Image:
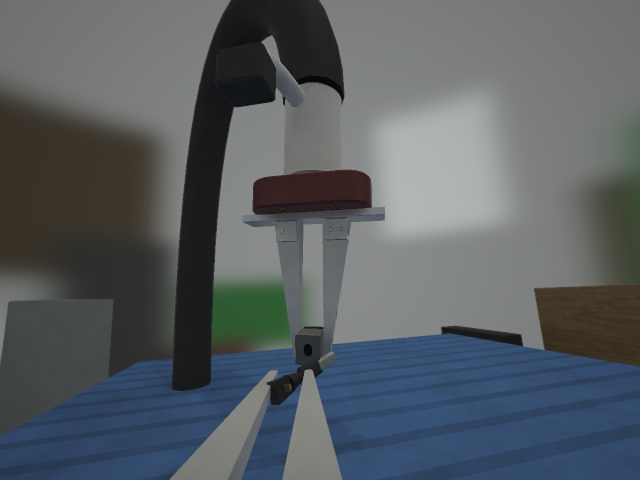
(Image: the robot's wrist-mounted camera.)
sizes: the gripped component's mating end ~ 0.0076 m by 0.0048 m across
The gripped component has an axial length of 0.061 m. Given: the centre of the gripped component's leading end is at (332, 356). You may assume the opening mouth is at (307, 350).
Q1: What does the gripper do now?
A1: Tilt the gripped component's tail end 20° to the right, pivoting on its leading end. Roll it 17° clockwise, as seen from its tail end. Move the gripped component 18 mm to the left and 2 mm toward the top of the picture. Then push it straight in.

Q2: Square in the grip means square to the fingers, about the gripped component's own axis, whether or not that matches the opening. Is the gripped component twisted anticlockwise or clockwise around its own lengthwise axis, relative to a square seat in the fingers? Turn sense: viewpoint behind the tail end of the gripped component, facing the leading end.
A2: anticlockwise
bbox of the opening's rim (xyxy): [303, 344, 311, 356]
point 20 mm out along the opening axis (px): (299, 360)
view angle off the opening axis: 25°
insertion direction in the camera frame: [0.22, 0.00, 0.98]
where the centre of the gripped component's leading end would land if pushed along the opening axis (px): (333, 355)
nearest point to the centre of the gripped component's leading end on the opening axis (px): (306, 351)
